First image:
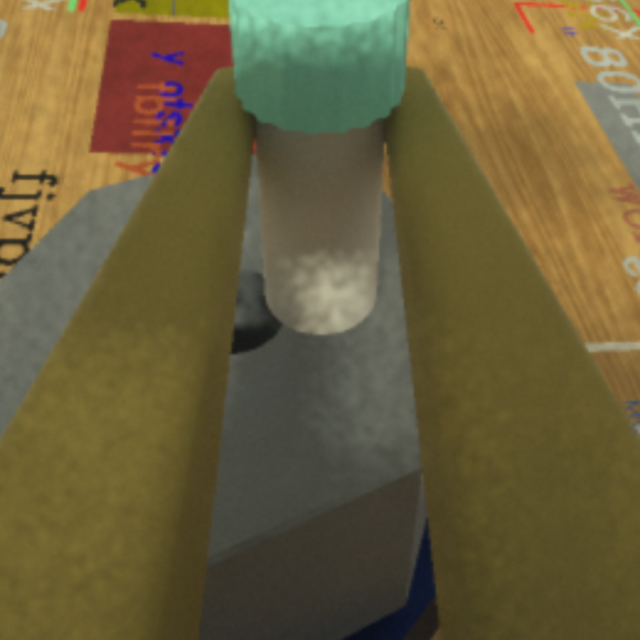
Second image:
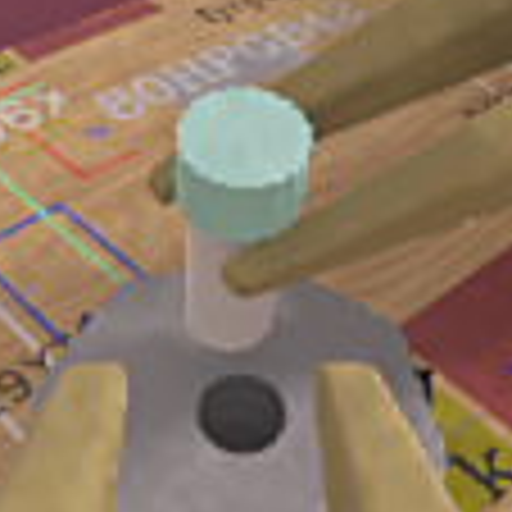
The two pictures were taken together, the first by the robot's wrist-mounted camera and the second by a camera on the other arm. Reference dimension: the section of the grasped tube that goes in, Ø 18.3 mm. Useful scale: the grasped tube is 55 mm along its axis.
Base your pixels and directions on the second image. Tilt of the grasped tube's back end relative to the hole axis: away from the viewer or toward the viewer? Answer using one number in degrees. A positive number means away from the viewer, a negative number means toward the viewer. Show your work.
If it were straight, the grasped tube would be seen about 33° from end-on
It's seen about 33° from end-on
Its back end leans 33 - 33 = 0°
Final answer: 0
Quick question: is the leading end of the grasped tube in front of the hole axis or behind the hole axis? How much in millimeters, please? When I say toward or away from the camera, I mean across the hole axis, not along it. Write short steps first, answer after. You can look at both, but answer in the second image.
The second image: tip at (228, 315), hole at (241, 413)
The first image: tip at (320, 292), hole at (234, 309)
Let g be the gap along the axis, d the offset away from the second image's camera, and s the offset to the right in the second image
s ≈ -4.7 mm
In the second image it looks 19.8 mm out along the axis: 0.47 g + 0.88 d + 0.02 s = 19.8
In the first image it looks 0.8 mm out along the axis: 0.66 g - 0.57 d - 0.49 s = 0.8
Solving: g = 11.8 mm, d = 16.3 mm
Final answer: 16.3 mm behind
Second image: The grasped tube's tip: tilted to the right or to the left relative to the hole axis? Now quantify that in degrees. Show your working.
Tip at (228, 315)
50 mm back along its center line: (242, 155)
If it were straight, that would be at (241, 155)
The difference has a component of 1.2 px to the right
At about 5.89 px/mm, that's 1.2 / 5.89 = 0.2 mm
Its back end leans asin(0.2 / 50) = 0° that way
Final answer: 0°
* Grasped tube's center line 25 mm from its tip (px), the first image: (320, 173)
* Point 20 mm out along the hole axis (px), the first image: (226, 226)
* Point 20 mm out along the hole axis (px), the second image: (247, 365)
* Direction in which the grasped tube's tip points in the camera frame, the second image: [-0.04, 0.49, 0.87]
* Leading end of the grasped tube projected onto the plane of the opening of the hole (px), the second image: (226, 344)
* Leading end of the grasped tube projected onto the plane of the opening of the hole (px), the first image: (320, 340)
